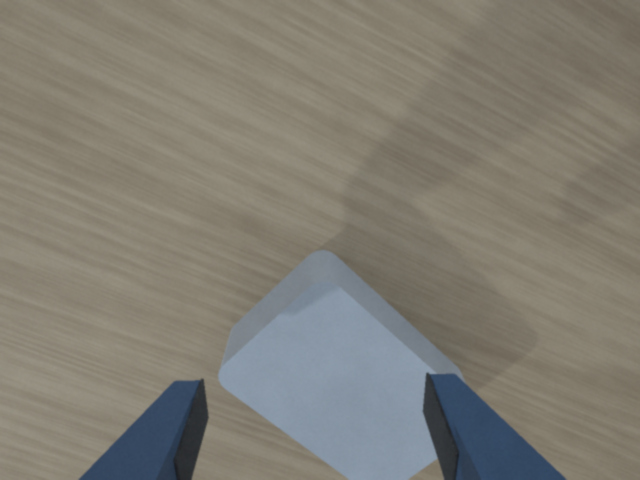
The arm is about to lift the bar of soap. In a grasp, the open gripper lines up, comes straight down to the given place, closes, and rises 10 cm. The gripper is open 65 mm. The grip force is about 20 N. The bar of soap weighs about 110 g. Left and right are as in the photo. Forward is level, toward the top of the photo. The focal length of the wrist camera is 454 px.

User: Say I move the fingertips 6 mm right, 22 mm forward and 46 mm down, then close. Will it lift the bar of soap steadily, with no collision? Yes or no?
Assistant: No

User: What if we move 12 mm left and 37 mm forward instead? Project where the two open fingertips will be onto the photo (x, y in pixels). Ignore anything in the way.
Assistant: (147, 287) and (390, 281)

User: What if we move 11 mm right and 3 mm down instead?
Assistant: (243, 389) and (455, 384)

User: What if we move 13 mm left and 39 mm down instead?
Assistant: (194, 326) and (366, 322)

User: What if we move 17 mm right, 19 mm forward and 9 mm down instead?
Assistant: (264, 323) and (478, 318)
